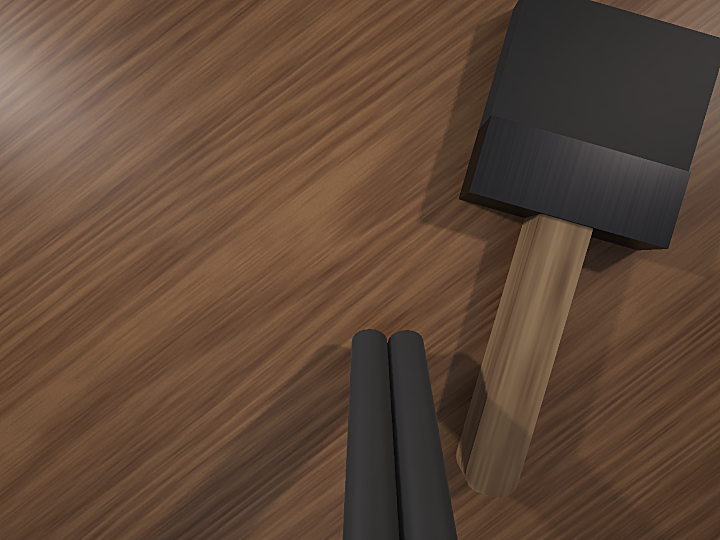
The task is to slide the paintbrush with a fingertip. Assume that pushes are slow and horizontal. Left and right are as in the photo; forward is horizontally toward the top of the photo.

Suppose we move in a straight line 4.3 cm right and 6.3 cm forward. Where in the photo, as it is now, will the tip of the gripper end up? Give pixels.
(514, 158)

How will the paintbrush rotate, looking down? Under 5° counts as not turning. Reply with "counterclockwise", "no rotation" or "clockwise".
clockwise
